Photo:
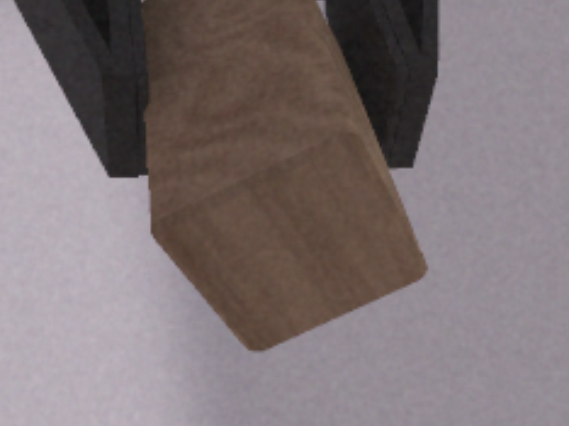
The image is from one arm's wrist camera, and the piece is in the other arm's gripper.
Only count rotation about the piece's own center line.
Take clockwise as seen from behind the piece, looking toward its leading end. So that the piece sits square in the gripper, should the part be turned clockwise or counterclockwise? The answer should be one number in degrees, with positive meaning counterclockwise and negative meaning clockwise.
30.0

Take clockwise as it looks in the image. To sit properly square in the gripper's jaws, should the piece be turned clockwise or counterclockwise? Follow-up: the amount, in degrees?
clockwise, 30.0°
